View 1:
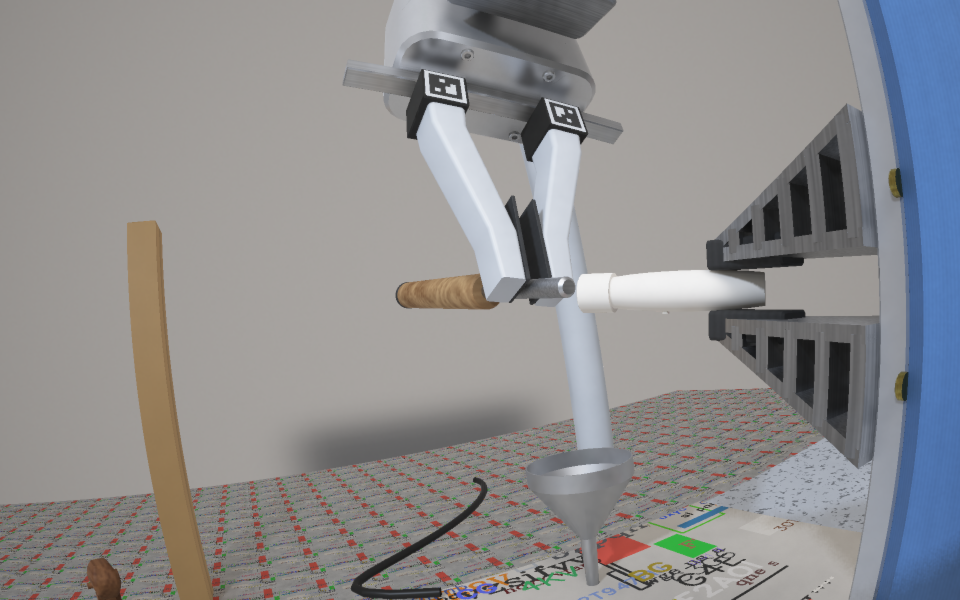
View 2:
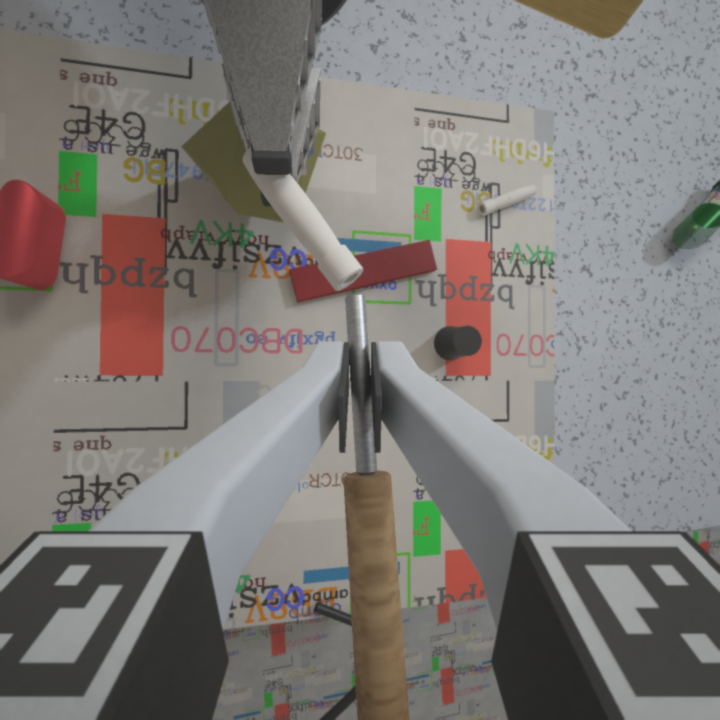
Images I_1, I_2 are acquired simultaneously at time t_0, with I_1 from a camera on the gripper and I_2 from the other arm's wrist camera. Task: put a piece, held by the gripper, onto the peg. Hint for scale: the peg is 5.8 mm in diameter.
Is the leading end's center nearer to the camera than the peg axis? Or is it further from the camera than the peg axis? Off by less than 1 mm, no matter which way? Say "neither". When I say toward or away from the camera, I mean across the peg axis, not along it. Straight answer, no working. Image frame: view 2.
further
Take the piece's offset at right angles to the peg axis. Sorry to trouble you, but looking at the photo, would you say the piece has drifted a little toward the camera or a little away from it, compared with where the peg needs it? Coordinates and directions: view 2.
away
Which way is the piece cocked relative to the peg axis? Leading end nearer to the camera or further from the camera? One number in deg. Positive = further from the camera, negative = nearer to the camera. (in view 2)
+4
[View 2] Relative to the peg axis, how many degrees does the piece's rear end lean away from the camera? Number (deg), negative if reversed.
-4
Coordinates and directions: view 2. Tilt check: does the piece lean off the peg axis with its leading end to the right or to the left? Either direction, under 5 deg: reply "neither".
right
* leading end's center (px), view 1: [582, 293]
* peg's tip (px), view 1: [568, 287]
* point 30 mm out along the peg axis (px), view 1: [644, 283]
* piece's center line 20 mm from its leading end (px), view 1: [657, 291]
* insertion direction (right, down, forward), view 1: [-0.43, 0.02, 0.90]
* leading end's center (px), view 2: [349, 280]
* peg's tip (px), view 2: [354, 295]
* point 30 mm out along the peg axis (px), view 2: [348, 196]
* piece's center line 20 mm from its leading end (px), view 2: [308, 226]
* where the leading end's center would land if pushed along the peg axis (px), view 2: [350, 297]
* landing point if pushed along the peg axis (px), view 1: [571, 293]
